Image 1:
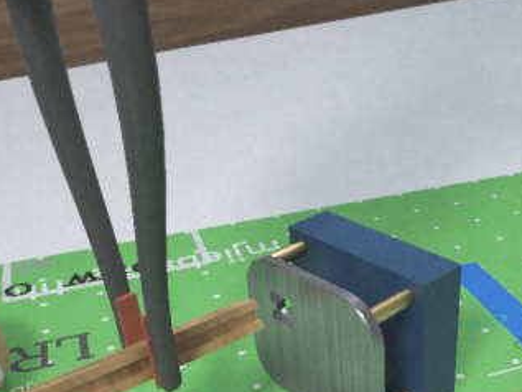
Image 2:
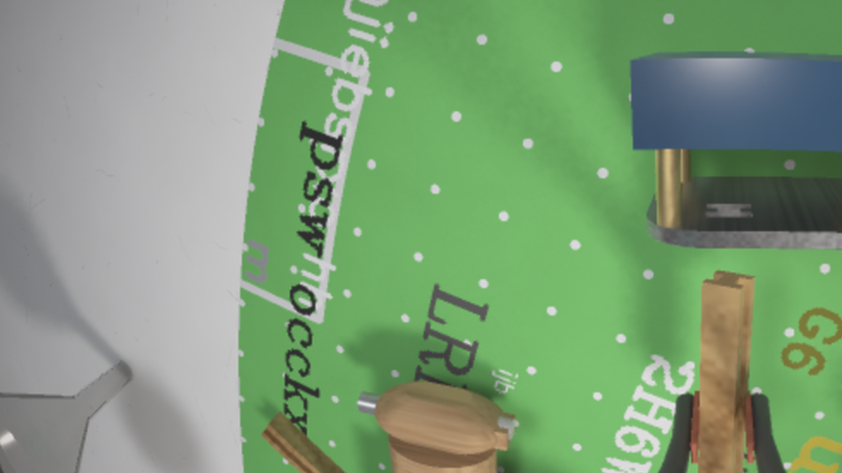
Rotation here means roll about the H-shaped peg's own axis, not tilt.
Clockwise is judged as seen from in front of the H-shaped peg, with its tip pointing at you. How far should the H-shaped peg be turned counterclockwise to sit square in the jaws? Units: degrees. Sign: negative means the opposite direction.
22
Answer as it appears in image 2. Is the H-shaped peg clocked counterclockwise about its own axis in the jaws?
No
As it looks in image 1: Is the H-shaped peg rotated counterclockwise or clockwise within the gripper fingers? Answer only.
Counterclockwise
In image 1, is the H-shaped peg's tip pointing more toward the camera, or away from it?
Away
